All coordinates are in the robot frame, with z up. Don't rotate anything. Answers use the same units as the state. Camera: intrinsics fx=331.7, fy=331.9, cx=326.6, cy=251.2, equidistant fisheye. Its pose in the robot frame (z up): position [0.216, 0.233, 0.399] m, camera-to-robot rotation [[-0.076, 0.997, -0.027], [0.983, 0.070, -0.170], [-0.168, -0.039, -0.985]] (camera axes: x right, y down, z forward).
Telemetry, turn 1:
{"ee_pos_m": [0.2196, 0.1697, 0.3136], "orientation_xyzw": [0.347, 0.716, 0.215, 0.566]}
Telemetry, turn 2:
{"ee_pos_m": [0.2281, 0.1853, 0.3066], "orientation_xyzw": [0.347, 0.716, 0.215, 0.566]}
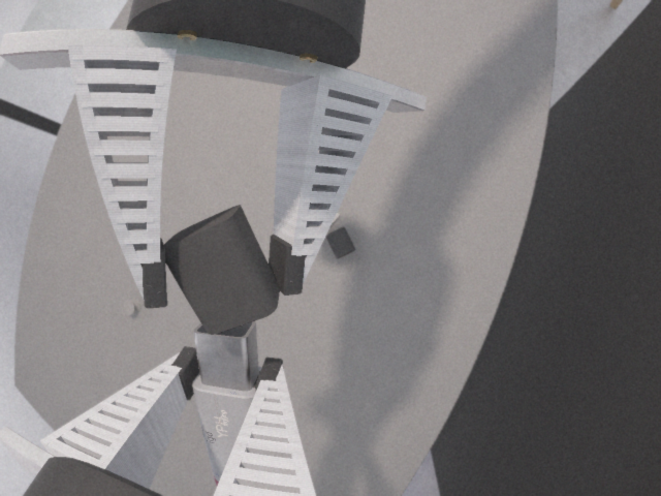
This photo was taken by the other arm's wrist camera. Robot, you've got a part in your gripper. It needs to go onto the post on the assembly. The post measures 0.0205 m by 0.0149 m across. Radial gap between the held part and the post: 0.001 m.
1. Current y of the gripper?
0.1853 m
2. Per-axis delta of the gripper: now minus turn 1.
[0.0085, 0.0156, -0.0070]
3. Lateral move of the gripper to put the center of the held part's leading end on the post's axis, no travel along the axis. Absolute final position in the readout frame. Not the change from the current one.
[0.2261, 0.1735, 0.2991]
